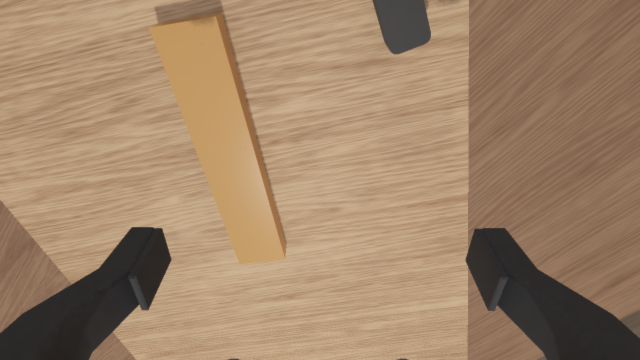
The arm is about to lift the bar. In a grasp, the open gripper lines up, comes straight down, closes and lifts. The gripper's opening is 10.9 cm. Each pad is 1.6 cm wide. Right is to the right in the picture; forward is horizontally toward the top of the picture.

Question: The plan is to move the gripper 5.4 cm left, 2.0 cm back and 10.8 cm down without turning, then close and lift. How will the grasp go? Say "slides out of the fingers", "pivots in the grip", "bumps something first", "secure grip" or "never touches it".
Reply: secure grip
